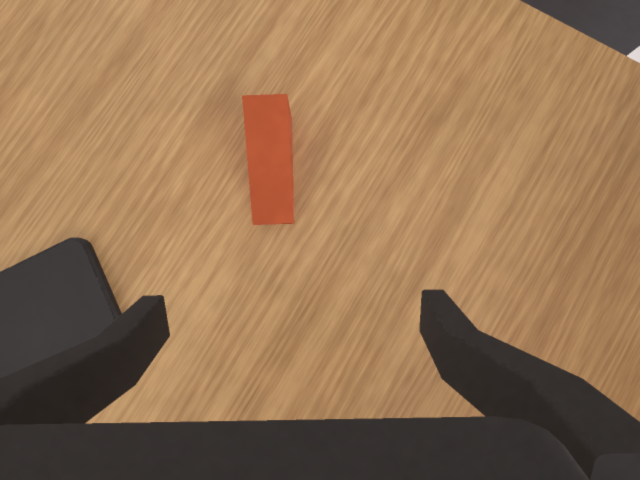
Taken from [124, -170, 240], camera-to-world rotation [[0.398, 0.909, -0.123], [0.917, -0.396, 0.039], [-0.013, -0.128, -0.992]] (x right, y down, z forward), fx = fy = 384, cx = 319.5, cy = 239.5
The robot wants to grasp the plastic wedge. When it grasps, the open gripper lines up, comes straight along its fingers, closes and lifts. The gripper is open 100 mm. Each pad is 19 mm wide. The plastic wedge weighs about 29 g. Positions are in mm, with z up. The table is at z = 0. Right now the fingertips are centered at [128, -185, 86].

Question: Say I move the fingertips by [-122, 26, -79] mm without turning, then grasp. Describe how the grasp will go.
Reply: It's held firmly, and lifts cleanly.
